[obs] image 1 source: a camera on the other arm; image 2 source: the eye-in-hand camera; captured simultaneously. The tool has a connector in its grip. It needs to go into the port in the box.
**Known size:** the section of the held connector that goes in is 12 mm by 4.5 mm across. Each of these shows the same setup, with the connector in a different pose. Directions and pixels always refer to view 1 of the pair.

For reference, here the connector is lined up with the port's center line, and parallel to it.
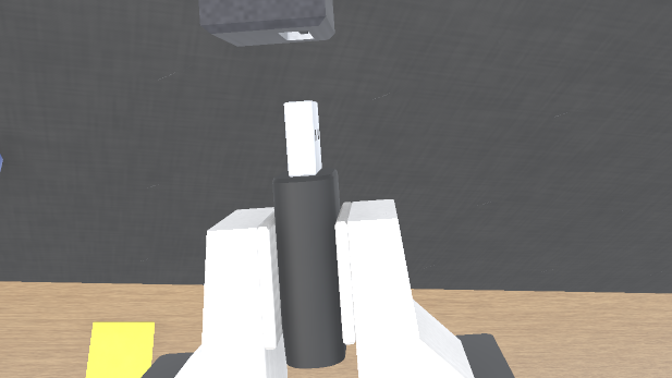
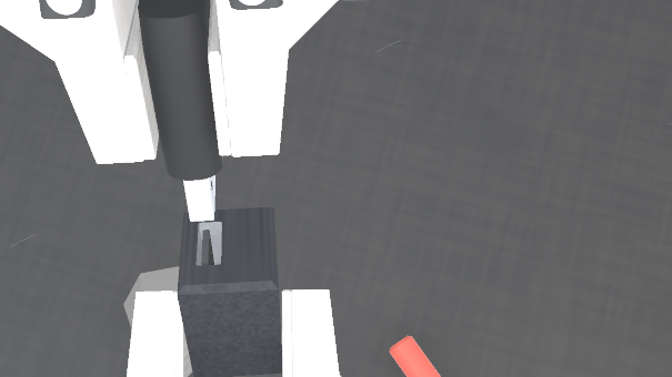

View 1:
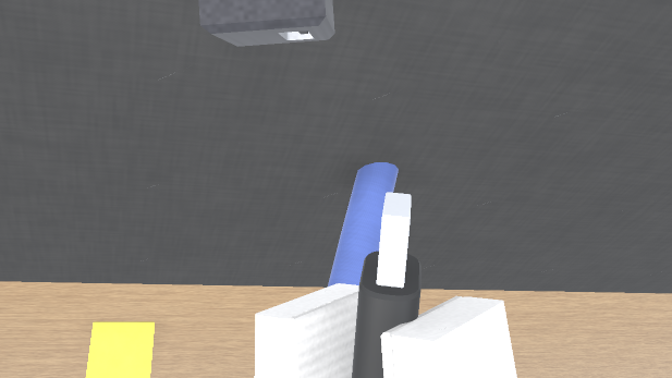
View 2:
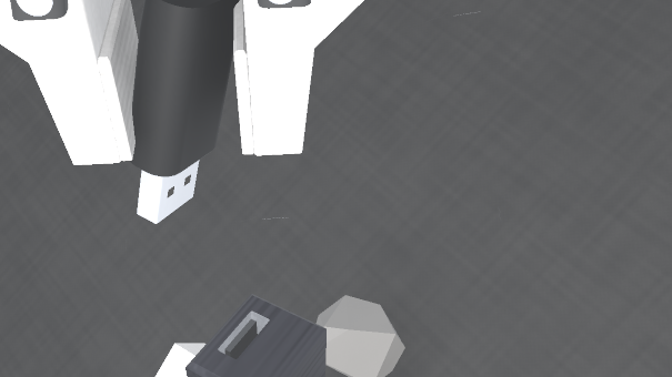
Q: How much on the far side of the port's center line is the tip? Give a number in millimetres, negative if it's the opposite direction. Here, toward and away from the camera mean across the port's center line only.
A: -1.5
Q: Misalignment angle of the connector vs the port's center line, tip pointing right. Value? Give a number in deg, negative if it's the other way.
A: 8
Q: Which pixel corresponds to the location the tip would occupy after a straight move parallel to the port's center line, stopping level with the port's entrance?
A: [384, 28]

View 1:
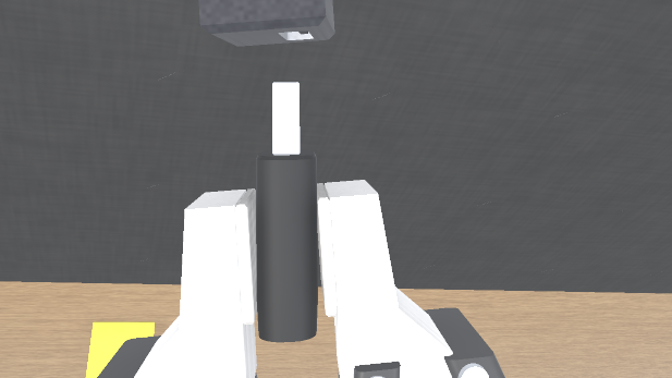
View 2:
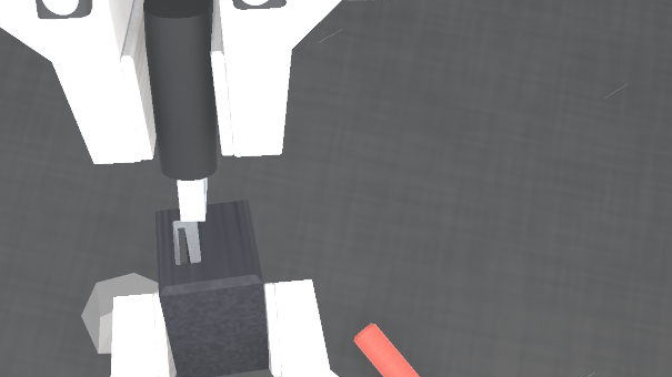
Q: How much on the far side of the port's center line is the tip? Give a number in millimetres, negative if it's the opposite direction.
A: 2.7
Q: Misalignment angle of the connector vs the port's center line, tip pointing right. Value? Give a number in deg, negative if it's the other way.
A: 3
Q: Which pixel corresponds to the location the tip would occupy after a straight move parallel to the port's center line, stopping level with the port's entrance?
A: [283, 38]

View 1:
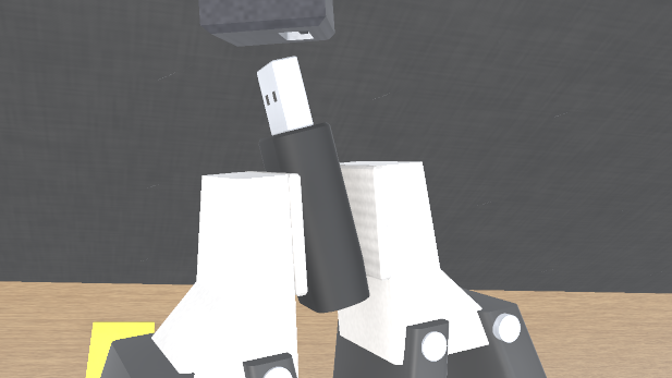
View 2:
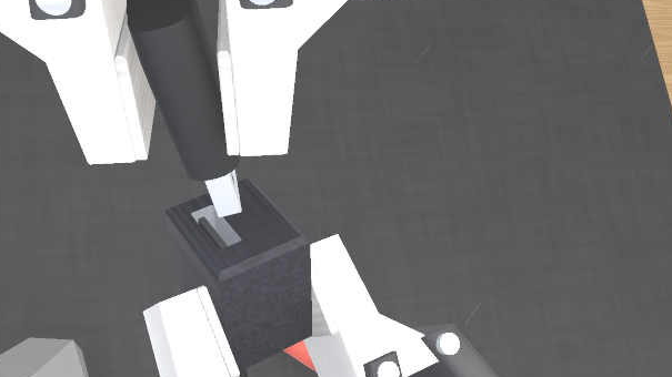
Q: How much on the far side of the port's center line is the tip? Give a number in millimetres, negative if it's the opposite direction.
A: 3.1
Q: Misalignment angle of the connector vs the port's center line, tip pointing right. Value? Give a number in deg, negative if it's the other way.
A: -10
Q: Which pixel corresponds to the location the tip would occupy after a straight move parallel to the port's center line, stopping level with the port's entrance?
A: [274, 39]

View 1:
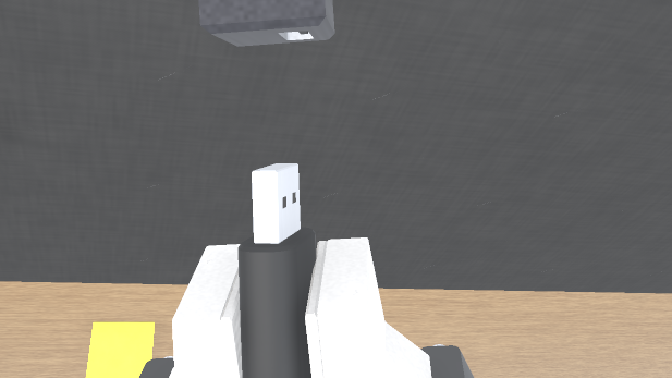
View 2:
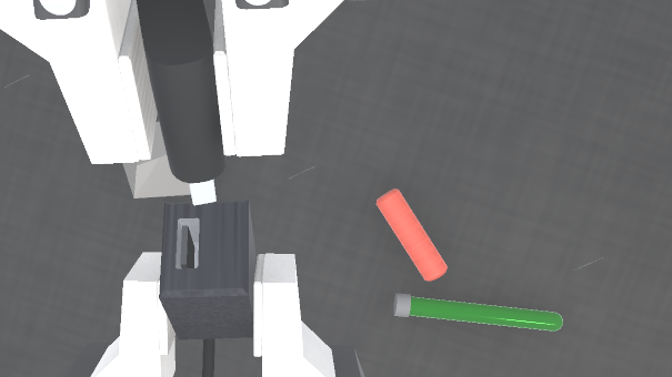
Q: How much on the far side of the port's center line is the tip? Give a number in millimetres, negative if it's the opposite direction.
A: 3.4
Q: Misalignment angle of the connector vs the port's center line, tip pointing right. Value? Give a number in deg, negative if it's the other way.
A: 2
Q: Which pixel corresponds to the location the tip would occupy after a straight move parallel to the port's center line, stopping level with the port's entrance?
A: [267, 39]
